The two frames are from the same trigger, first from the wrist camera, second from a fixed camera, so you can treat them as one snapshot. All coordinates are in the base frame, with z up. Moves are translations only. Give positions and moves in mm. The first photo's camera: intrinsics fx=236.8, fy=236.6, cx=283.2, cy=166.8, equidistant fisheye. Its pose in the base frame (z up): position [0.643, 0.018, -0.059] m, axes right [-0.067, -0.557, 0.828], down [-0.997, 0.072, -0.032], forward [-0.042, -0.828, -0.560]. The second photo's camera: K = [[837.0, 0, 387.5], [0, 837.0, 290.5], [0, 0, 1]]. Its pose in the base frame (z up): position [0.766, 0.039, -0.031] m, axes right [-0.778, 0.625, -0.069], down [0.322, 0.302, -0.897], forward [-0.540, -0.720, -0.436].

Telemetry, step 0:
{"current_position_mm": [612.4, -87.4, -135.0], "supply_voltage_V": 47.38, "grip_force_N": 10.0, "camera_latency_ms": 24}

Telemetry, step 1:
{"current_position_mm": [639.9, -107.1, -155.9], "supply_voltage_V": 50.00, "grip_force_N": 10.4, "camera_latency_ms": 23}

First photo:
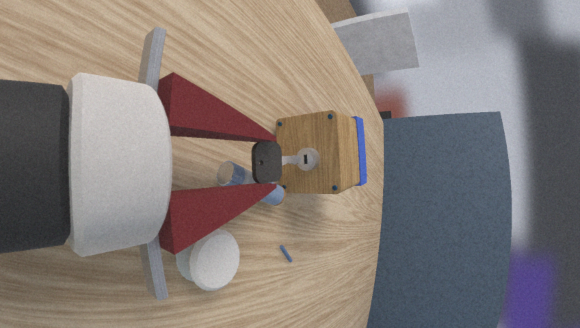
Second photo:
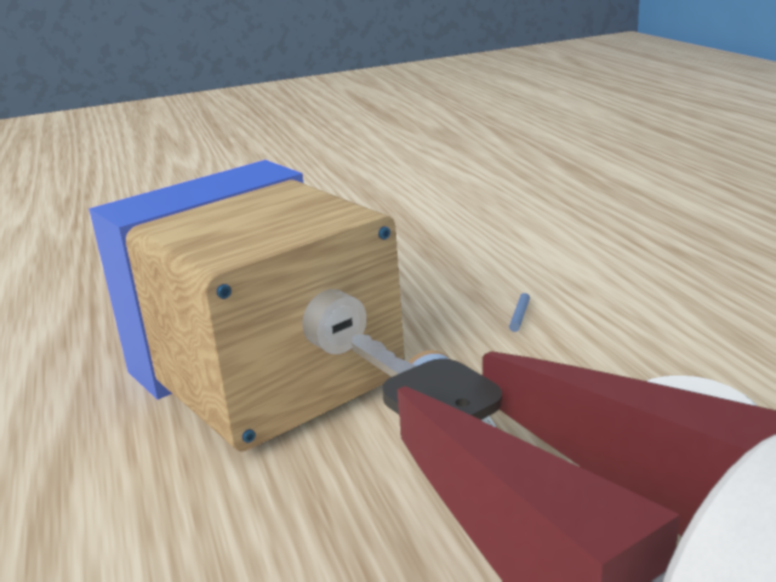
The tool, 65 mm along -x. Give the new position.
[574.9, -107.1, -155.9]
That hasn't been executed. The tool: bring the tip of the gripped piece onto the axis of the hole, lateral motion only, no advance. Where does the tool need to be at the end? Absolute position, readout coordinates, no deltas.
[639.9, -107.1, -153.9]
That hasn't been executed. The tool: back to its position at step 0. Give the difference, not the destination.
[-27.5, 19.7, 20.9]
